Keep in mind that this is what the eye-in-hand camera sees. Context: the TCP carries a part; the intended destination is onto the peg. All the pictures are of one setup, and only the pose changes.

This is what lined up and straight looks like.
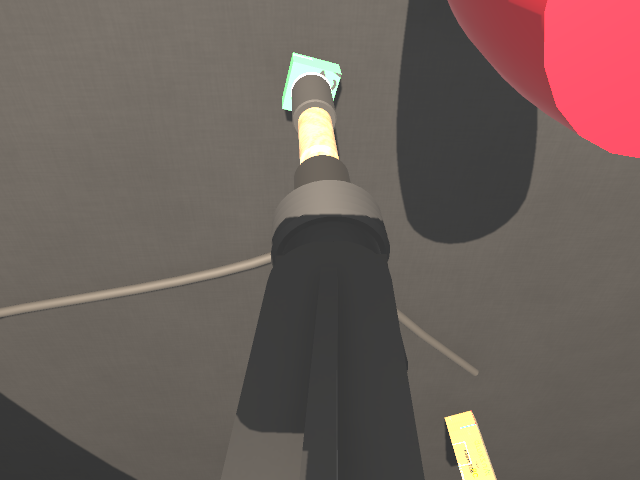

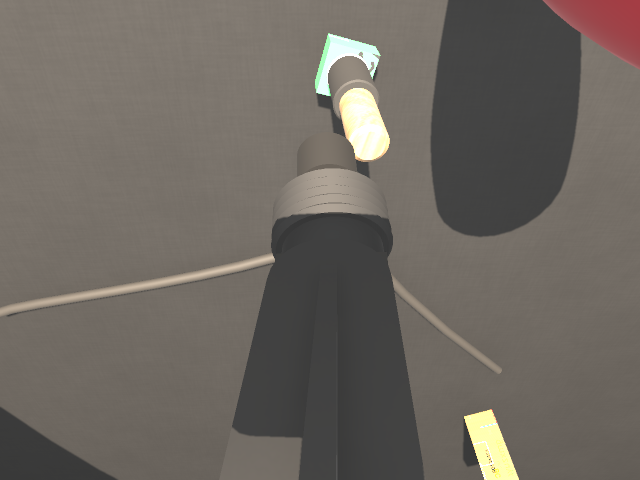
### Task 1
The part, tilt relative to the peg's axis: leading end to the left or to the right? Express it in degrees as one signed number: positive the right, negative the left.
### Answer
3.5
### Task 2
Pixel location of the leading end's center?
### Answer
(325, 155)
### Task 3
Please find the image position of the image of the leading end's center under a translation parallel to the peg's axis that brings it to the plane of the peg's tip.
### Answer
(324, 148)
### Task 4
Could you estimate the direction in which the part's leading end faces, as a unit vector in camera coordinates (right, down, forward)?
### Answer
[-0.02, -0.75, 0.66]

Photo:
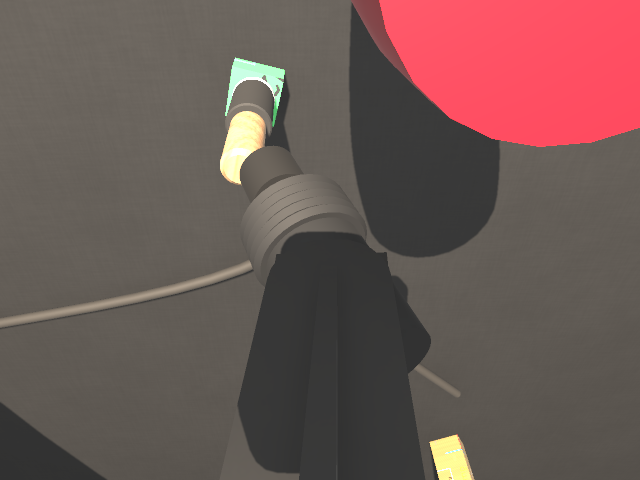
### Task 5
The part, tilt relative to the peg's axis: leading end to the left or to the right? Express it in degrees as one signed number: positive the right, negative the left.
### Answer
-20.9
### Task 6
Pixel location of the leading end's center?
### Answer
(267, 170)
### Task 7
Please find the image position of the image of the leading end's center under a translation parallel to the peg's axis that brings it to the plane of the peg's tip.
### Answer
(267, 165)
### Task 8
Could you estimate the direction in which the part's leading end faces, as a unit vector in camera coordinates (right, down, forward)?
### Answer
[-0.37, -0.66, 0.65]

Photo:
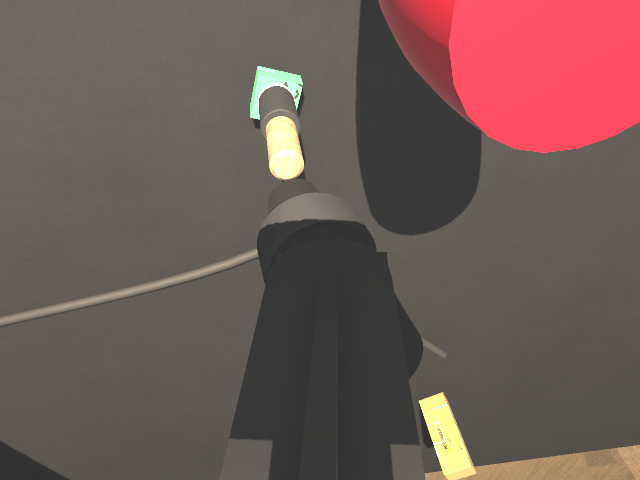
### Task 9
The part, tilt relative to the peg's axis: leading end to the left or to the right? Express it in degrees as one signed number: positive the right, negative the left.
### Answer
-6.4
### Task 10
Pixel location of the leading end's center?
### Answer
(294, 202)
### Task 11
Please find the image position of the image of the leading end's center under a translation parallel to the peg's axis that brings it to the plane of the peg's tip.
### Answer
(287, 163)
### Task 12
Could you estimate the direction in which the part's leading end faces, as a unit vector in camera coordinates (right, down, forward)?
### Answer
[-0.22, -0.51, 0.83]

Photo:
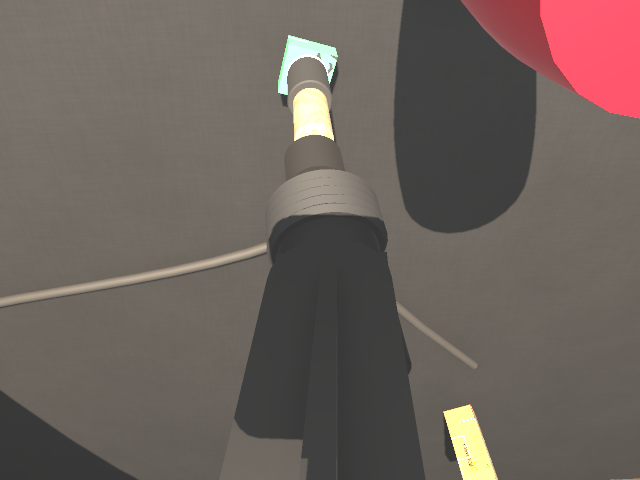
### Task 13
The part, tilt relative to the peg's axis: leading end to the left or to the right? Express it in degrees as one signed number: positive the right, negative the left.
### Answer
-2.4
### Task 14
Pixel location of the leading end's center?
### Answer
(312, 158)
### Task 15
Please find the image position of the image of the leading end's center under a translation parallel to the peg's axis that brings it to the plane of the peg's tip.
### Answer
(310, 140)
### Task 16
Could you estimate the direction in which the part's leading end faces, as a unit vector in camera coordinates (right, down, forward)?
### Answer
[-0.10, -0.74, 0.67]

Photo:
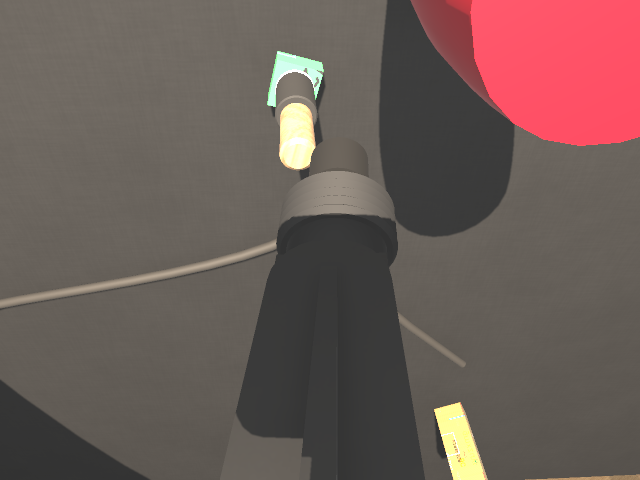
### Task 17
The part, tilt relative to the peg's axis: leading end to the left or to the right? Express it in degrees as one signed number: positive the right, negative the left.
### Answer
6.9
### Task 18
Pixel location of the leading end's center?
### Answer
(339, 160)
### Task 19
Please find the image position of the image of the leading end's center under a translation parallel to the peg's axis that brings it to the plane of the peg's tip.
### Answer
(333, 132)
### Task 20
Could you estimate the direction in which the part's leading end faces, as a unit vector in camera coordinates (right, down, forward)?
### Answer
[0.06, -0.73, 0.68]

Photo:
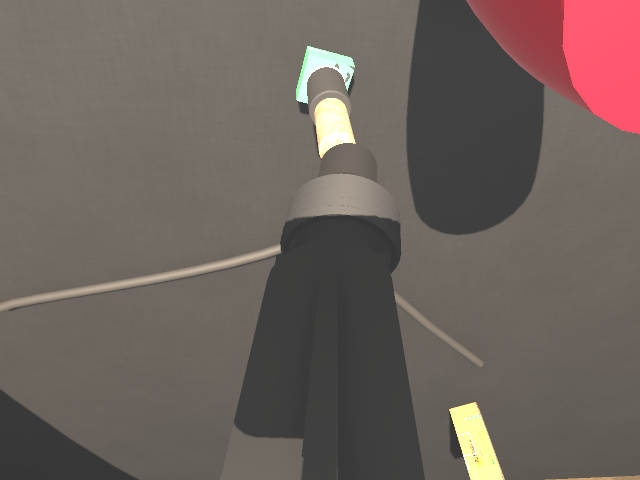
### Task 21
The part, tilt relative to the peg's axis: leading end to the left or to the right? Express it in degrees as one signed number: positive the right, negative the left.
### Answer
10.4
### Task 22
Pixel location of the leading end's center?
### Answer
(348, 166)
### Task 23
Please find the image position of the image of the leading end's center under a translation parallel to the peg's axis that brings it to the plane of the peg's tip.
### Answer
(342, 139)
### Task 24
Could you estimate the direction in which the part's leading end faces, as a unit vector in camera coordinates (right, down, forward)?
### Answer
[0.12, -0.70, 0.70]

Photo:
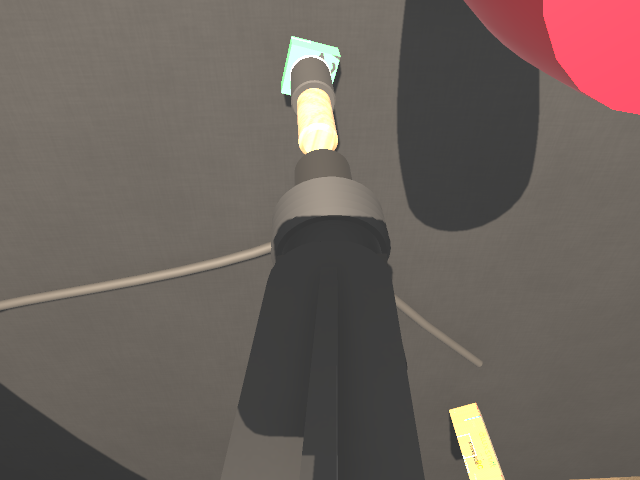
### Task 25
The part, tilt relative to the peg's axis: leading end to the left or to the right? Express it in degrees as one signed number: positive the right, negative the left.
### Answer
0.6
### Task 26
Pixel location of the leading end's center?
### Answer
(322, 172)
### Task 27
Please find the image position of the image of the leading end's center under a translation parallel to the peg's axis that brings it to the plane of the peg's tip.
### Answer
(319, 153)
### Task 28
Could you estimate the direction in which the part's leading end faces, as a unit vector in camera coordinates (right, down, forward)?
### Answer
[-0.04, -0.67, 0.74]
